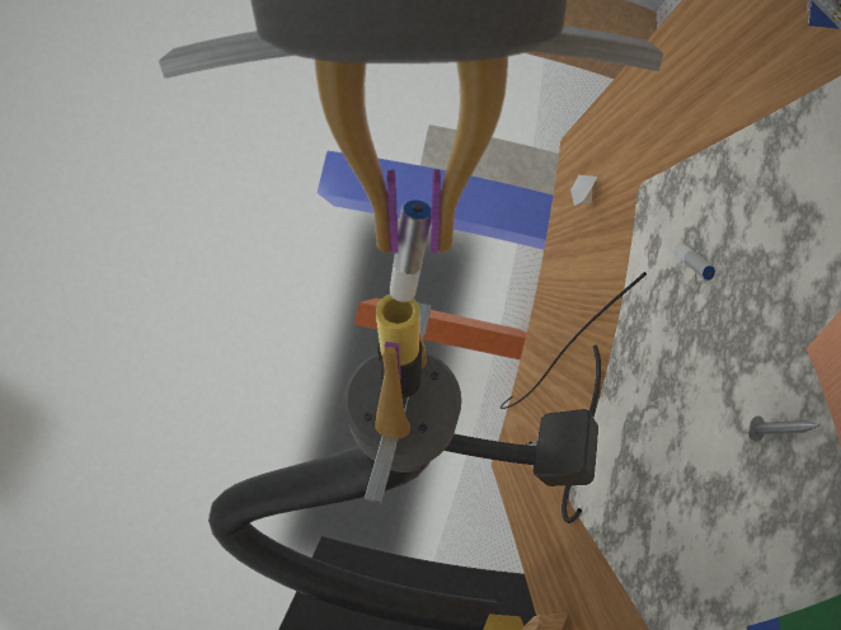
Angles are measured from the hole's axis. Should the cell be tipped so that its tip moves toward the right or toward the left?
Its tip should move toward the right.
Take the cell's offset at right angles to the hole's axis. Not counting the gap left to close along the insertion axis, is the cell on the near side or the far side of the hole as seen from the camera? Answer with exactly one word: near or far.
far
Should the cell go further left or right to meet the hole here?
left
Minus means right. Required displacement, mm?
2.3 mm
